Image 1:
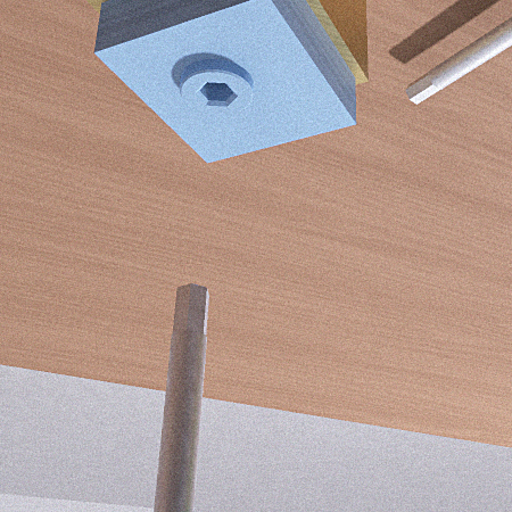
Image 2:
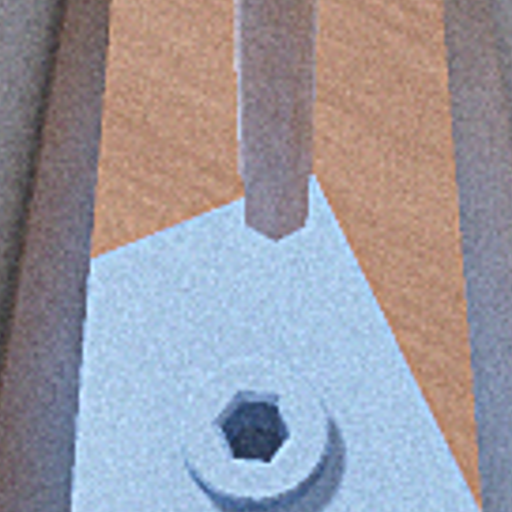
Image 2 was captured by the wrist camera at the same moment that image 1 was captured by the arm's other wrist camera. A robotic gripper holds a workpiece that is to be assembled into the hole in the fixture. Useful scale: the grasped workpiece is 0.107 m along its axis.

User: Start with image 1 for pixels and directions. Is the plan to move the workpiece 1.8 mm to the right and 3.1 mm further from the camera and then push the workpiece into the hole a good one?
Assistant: No. That move goes the wrong way. Tilt the workpiece's back end 3° further from the camera, pivoting on its leading end. Roll it 24° anticlockwise, as seen from its back end. Move the workpiece 1.8 mm to the right and 3.1 mm nearer to the camera. Then slide it straight in.
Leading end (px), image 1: x=193, y=290
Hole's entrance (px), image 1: x=216, y=94
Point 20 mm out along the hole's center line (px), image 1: x=210, y=173
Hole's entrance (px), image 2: x=255, y=428
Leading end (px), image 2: x=276, y=209
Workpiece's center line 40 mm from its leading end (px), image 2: x=276, y=9
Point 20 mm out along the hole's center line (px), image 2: x=253, y=349
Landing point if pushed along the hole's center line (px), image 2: x=277, y=402
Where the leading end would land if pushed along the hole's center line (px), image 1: x=207, y=102
